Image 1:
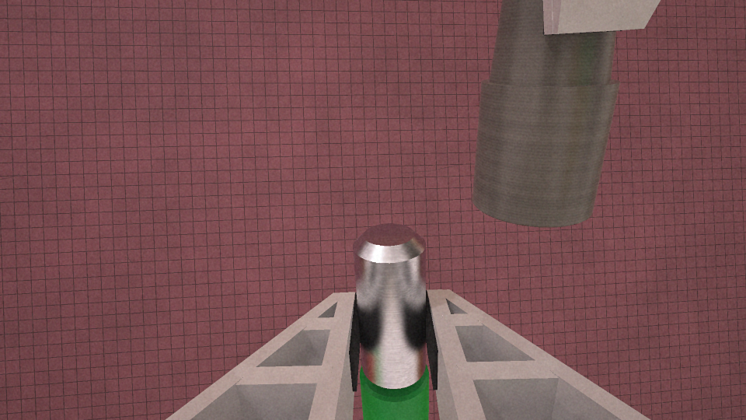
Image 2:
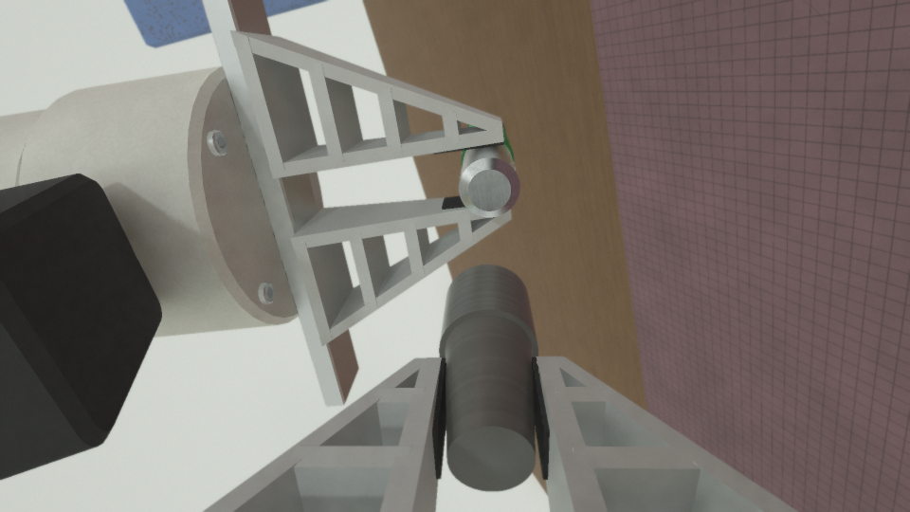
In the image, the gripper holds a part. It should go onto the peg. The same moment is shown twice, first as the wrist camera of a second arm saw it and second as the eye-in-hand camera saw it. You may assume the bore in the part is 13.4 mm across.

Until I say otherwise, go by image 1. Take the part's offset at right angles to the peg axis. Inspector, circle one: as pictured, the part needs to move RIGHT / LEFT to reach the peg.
Left
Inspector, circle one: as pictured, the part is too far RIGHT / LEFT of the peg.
Right
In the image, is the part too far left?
No
